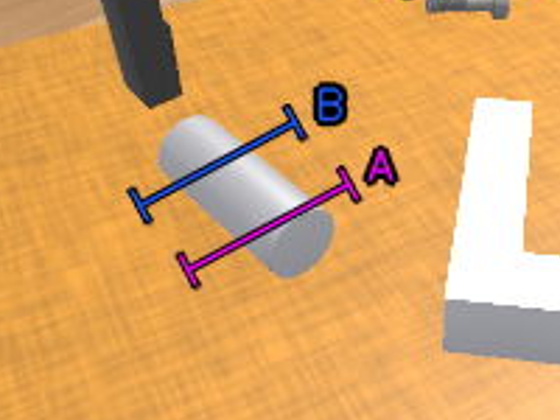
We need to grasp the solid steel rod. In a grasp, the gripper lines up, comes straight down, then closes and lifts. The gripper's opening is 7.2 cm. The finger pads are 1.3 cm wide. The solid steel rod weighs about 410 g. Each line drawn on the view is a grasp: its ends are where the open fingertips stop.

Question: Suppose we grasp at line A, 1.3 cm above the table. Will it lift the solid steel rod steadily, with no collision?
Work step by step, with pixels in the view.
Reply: Open fingertips: (188, 270) and (348, 184)
Way in: clear.
The fingers overlap it by 1.7 cm from their tips.
Width at the pads: 2.9 cm
Once gripped, the pads press on it head-on.
Weight: about 410 g
Center of mass: (243, 193), 2.0 cm horizontally from the middle of where it's gripped
The pads can hold that.
Answer: Yes
